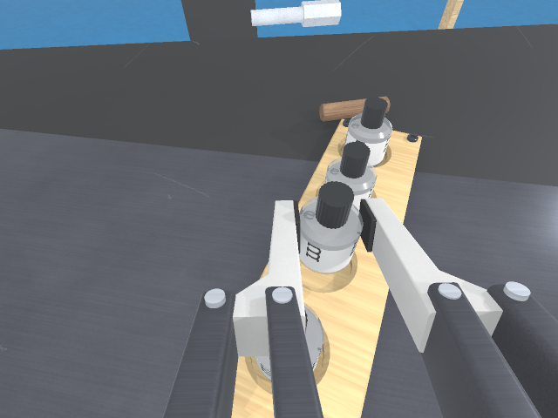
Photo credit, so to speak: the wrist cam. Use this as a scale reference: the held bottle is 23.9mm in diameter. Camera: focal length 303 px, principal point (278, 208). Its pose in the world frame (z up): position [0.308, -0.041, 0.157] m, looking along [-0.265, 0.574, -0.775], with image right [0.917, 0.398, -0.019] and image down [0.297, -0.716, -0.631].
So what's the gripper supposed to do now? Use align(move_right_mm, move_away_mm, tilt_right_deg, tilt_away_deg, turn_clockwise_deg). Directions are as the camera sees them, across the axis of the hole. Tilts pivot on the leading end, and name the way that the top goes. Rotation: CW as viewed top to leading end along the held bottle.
align(-0.1, 0.1, -1, 0, 0)

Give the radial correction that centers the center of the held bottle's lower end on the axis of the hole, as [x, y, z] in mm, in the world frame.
[-0.1, 0.1, 0.0]

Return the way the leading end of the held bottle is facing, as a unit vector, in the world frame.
[-0.02, -0.01, -1.00]

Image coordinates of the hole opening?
(321, 259)

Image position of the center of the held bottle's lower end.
(323, 251)

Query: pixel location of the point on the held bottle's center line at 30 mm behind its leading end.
(333, 207)

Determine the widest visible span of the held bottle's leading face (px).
47 px

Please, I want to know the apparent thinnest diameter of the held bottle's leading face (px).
39 px

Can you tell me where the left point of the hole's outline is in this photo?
(291, 253)

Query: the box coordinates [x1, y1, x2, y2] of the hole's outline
[290, 233, 352, 288]

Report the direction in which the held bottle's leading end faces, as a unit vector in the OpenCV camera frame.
[-0.01, 0.63, 0.78]

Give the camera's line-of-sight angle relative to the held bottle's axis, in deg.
32 deg

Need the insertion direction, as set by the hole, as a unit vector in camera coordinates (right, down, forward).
[0.02, 0.63, 0.78]

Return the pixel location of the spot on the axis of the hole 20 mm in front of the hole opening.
(326, 234)

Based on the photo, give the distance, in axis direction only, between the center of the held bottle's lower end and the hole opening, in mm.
6.8 mm

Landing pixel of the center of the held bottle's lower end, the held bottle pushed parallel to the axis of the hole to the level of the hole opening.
(321, 259)
